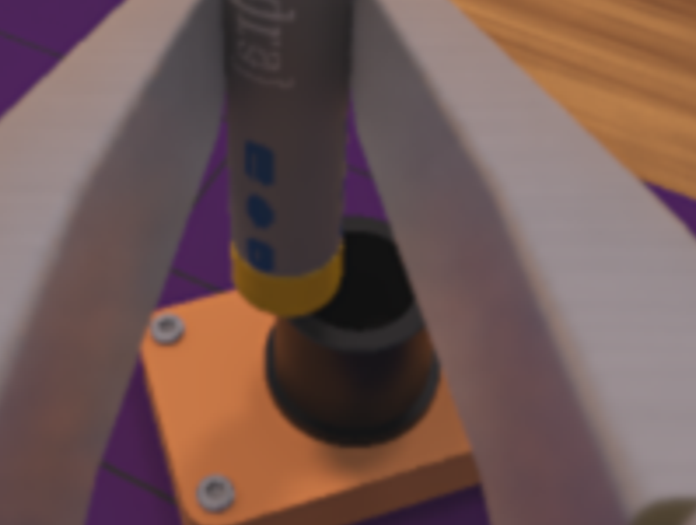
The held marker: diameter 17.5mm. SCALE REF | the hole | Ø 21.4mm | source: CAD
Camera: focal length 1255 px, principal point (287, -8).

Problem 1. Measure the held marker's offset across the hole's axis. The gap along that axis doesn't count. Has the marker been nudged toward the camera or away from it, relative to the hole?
Toward it

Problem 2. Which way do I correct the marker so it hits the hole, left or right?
right

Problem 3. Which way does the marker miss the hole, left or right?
left

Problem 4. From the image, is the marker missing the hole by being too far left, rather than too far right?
Yes
